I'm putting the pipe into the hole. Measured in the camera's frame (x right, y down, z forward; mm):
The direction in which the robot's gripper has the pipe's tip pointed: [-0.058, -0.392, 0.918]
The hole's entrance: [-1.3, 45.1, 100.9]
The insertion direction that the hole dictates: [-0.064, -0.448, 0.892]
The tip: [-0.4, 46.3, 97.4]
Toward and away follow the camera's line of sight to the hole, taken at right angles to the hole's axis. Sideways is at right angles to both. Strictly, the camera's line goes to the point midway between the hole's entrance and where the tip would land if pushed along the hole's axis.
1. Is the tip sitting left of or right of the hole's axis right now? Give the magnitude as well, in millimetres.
0.7 mm right
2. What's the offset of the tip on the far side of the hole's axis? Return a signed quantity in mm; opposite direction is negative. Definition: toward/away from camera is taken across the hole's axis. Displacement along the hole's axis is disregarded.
-0.4
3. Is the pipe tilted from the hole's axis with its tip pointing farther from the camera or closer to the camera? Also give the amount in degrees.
4 degrees farther
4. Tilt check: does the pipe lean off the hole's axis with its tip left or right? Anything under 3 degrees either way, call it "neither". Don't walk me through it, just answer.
neither
